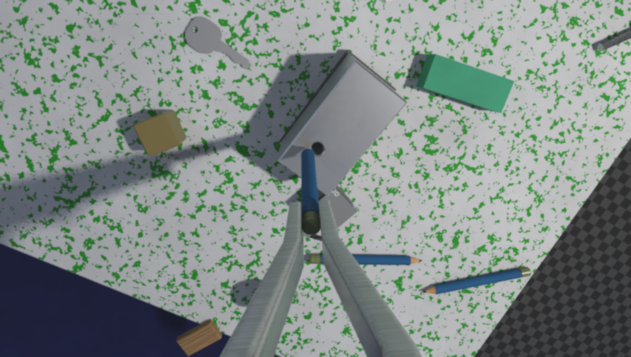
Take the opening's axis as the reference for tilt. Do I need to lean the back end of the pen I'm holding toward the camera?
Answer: Yes.
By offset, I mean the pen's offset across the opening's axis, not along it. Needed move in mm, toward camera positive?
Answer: -1.3 mm
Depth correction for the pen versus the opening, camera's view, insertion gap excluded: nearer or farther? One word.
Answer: farther
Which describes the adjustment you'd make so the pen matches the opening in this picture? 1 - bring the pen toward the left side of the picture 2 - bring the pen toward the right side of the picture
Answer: 2
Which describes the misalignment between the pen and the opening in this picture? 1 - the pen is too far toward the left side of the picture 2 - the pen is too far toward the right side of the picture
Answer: 1
